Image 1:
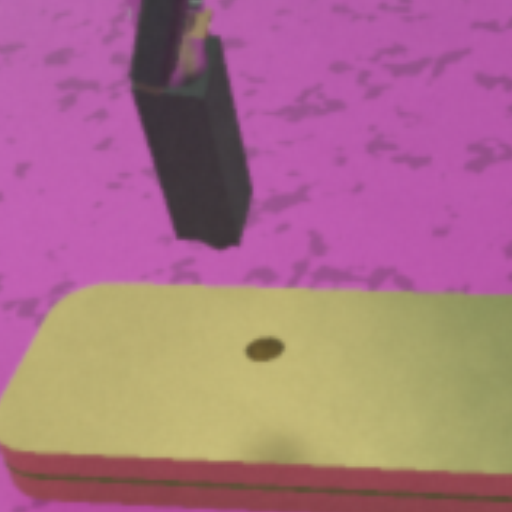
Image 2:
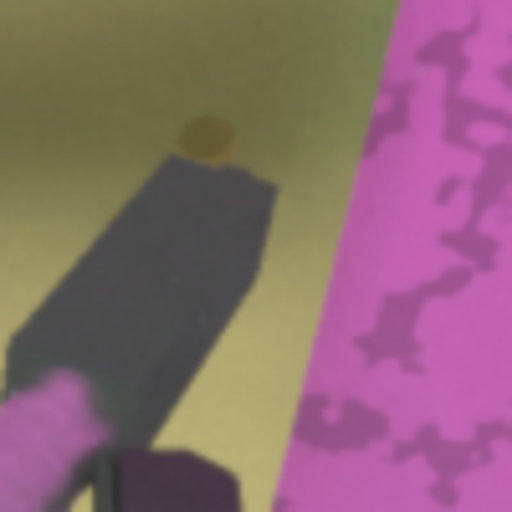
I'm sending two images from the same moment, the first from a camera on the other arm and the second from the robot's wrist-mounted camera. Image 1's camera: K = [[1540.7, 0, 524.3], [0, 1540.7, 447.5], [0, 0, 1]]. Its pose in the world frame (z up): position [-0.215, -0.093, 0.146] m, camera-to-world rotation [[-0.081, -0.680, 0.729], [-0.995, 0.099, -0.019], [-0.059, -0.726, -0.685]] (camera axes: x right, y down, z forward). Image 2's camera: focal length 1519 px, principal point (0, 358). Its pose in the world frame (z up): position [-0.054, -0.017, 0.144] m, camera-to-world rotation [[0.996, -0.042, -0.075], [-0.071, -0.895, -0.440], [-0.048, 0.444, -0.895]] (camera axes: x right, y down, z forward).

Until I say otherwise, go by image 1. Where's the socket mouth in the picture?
(264, 349)

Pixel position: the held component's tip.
(221, 236)

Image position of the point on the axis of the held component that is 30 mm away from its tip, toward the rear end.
(183, 93)

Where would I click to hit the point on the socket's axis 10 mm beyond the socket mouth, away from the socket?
(252, 292)

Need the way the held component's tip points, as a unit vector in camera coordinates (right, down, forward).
[-0.04, 0.43, 0.90]

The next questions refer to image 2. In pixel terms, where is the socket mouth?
(207, 144)

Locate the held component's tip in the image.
(233, 190)

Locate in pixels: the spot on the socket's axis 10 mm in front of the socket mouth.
(215, 181)

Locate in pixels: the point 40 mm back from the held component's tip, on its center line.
(36, 456)

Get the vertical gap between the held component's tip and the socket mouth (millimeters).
19.1 mm

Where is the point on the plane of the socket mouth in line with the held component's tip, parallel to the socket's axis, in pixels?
(215, 117)

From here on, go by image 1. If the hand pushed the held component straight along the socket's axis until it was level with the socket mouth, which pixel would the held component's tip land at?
(247, 347)

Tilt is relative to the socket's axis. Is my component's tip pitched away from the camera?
Yes.

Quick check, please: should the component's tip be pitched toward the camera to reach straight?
Yes

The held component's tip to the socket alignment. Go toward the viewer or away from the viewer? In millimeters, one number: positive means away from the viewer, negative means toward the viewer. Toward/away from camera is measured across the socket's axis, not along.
-1.2

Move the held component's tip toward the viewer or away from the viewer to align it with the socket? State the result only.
Toward

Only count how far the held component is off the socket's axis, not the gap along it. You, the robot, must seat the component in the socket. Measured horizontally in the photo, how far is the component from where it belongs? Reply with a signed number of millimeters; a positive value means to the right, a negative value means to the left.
-2.3 mm

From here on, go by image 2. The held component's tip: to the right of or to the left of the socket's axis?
Right

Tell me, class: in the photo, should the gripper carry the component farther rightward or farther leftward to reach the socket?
It should carry it farther leftward.

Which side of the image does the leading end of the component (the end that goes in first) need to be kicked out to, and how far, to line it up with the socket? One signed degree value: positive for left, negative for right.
22°
